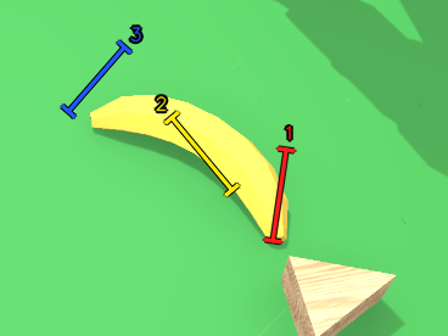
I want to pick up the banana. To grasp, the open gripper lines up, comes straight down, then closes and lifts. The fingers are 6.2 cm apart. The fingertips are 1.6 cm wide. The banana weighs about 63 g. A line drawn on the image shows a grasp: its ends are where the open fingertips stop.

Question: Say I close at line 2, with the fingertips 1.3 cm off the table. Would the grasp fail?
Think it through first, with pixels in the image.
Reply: Open fingertips: [171, 117] and [231, 190]
Way in: a finger hits the banana at [180, 101].
Answer: Yes
